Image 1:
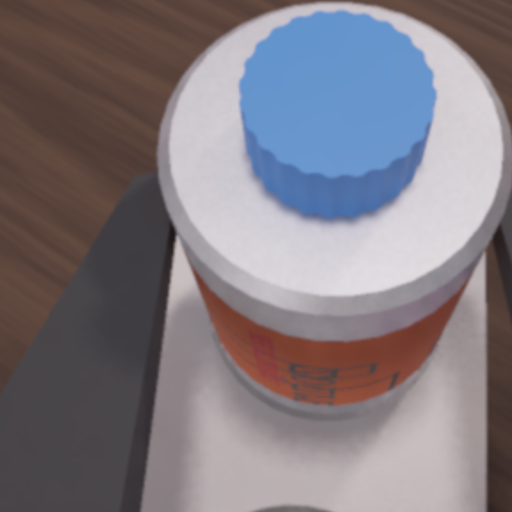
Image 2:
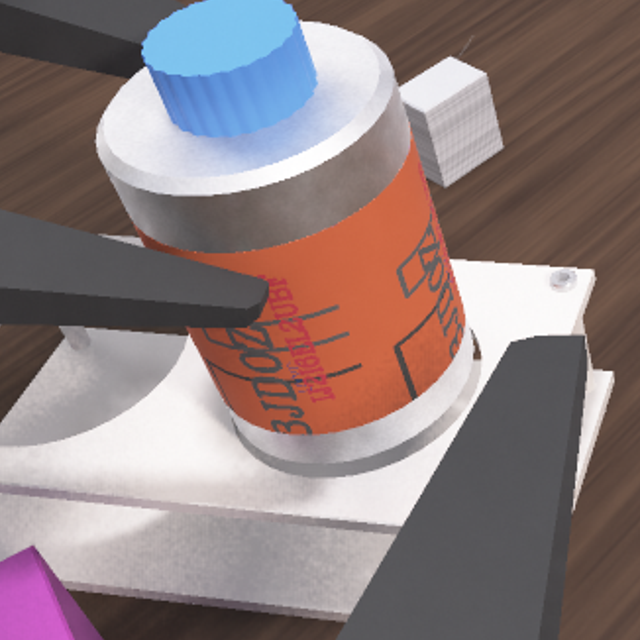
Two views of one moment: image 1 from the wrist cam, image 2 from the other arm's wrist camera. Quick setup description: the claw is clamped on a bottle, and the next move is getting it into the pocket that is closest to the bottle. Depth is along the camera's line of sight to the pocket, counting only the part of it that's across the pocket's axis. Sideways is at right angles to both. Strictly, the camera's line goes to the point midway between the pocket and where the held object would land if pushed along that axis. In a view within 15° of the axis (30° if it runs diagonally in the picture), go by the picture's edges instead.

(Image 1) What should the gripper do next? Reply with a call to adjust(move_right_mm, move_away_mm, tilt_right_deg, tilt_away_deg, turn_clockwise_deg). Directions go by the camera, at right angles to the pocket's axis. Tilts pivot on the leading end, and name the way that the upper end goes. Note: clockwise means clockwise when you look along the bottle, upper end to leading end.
adjust(-0.2, 0.0, 0, 0, 0)

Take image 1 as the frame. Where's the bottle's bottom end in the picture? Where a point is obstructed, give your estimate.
(327, 295)

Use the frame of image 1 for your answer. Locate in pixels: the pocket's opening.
(326, 298)

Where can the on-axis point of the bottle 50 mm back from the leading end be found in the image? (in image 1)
(332, 199)

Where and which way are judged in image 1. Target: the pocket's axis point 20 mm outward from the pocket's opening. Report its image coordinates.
(327, 265)

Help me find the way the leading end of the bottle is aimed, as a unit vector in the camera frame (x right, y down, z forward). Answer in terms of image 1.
[0.02, 0.48, 0.88]

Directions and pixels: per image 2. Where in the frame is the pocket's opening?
(358, 379)

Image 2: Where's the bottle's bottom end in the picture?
(355, 375)

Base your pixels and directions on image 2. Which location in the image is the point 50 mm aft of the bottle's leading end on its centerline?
(281, 189)

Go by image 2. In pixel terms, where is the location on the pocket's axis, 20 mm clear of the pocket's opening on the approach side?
(331, 312)

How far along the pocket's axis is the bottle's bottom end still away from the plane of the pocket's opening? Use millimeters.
1.6 mm

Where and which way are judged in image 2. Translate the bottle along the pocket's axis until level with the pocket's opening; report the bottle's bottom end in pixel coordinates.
(357, 380)

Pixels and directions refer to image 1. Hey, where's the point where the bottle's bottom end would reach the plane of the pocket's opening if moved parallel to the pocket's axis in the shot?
(327, 298)
